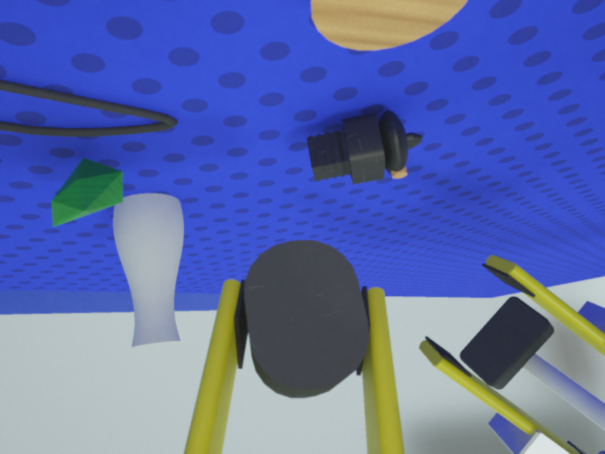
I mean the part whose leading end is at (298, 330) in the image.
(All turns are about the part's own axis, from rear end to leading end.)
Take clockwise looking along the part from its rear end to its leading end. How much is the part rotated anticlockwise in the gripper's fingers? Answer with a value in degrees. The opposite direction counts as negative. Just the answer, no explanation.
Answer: +13
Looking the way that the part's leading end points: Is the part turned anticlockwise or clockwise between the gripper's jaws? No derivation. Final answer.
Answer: anticlockwise
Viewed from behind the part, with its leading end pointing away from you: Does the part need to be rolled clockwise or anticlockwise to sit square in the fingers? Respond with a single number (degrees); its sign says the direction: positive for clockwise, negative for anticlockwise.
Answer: +13
